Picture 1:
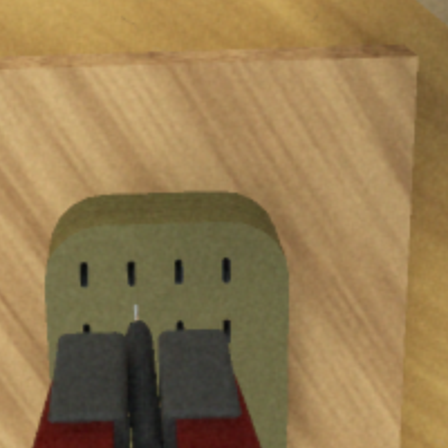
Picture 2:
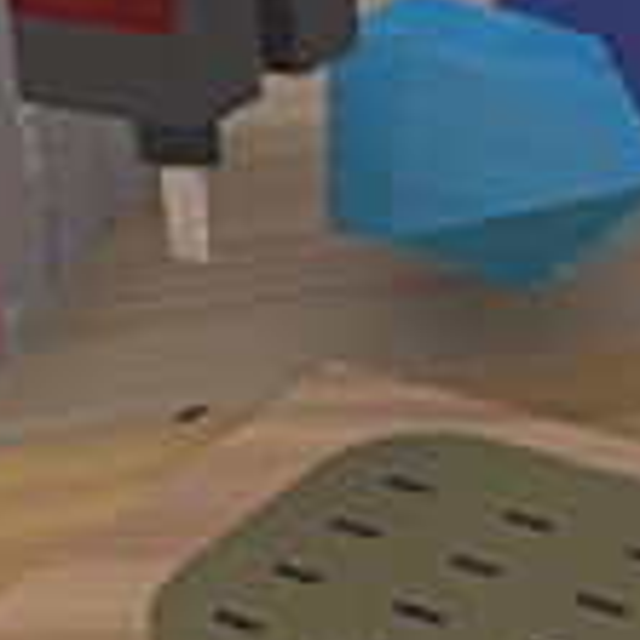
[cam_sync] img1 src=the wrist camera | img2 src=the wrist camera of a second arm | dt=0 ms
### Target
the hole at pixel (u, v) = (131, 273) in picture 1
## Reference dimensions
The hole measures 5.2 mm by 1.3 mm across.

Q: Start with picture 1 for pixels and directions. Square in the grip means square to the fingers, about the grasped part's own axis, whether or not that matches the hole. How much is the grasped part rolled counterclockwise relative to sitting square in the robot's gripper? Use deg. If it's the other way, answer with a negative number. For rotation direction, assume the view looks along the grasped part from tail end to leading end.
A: 0
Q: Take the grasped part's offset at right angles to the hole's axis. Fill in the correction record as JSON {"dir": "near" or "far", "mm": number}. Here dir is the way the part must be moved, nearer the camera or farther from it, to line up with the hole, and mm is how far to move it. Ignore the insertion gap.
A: {"dir": "far", "mm": 9.4}
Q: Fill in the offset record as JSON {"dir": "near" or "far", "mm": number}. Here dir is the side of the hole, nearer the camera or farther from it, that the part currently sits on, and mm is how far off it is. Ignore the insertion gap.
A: {"dir": "near", "mm": 9.4}
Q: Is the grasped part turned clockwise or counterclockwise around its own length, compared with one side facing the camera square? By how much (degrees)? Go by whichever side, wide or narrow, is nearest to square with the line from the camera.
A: Clockwise, 3 degrees
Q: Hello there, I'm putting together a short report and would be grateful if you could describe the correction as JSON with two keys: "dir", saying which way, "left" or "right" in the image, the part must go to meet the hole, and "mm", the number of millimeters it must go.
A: {"dir": "left", "mm": 0.7}
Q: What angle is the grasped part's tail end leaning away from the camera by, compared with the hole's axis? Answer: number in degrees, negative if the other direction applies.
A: -5
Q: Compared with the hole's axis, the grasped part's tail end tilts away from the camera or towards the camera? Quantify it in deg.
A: Towards, 5 degrees
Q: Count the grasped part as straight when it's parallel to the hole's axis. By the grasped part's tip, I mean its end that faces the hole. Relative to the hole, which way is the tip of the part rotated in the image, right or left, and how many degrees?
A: Left, 2 degrees
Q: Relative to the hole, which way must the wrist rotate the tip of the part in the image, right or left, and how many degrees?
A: Right, 2 degrees
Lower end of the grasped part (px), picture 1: (136, 317)
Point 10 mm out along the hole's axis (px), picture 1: (131, 302)
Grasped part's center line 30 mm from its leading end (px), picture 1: (146, 437)
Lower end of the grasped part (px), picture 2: (193, 258)
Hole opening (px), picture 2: (297, 573)
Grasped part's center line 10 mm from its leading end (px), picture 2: (179, 150)
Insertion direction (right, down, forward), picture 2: [0.03, 0.83, 0.56]
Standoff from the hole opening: 29.2 mm
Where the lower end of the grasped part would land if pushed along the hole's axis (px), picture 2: (221, 543)
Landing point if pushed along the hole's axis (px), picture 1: (134, 228)
